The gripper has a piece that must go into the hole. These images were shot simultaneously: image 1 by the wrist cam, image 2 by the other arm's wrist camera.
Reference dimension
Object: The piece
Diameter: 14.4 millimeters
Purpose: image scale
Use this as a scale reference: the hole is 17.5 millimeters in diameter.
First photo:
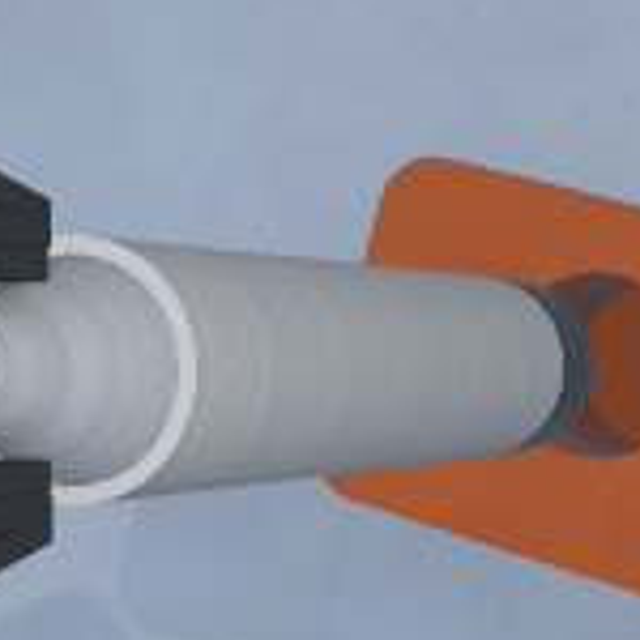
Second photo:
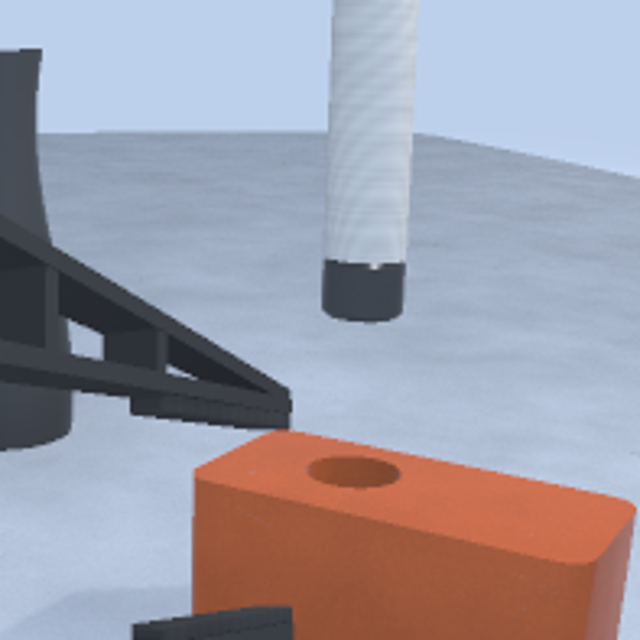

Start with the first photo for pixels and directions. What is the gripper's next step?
It's lined up and straight, so push it straight in.
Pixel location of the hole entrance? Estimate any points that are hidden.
(596, 365)
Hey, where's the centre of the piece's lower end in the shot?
(510, 366)
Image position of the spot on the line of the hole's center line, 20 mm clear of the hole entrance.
(539, 365)
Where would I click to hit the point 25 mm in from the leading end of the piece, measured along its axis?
(417, 367)
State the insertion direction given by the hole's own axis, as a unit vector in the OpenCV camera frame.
[0.44, 0.01, 0.90]
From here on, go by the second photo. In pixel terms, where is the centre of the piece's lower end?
(361, 314)
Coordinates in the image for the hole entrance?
(353, 471)
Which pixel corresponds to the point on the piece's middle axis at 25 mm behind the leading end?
(368, 172)
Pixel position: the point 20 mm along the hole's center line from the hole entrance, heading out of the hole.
(359, 364)
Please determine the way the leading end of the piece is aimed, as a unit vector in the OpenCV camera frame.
[-0.03, 0.93, 0.36]
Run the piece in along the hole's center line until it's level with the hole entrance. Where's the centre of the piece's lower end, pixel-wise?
(353, 471)
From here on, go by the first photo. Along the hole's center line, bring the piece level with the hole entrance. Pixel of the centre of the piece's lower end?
(596, 365)
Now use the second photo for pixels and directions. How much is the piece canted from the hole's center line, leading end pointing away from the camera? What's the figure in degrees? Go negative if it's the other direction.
0.0
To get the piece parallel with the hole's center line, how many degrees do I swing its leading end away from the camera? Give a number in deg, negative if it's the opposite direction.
0.0
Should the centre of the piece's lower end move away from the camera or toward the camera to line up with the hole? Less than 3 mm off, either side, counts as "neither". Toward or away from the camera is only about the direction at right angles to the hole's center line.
neither
